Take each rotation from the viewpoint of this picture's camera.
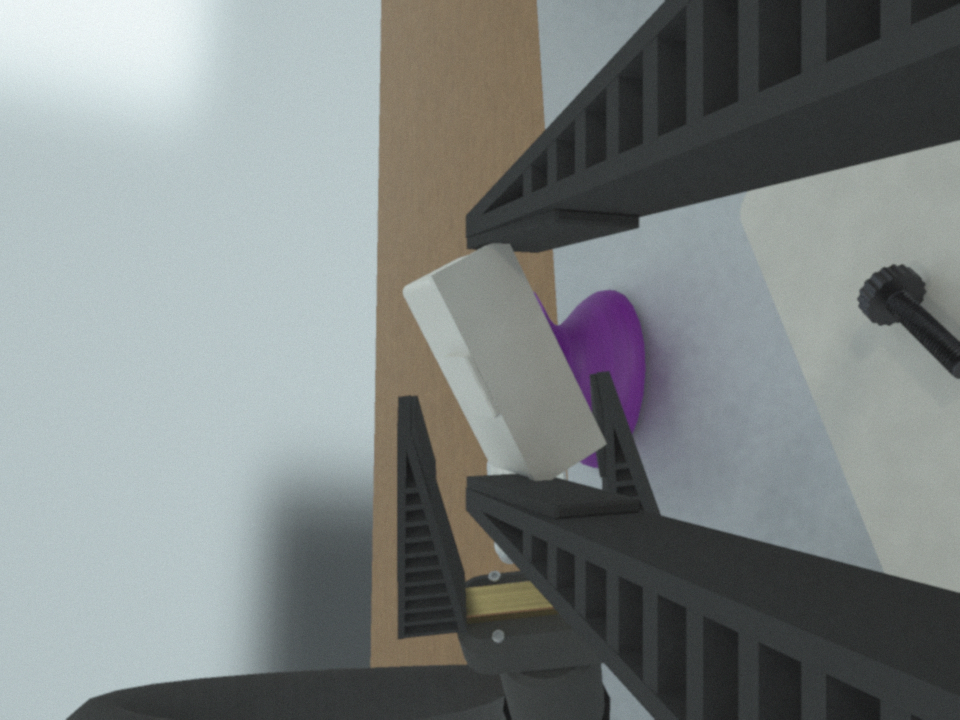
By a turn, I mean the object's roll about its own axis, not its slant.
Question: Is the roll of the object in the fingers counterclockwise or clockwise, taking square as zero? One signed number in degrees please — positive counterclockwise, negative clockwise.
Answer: 28
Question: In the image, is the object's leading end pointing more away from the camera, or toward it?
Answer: away
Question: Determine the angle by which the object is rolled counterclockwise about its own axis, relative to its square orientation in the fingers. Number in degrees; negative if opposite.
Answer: 28
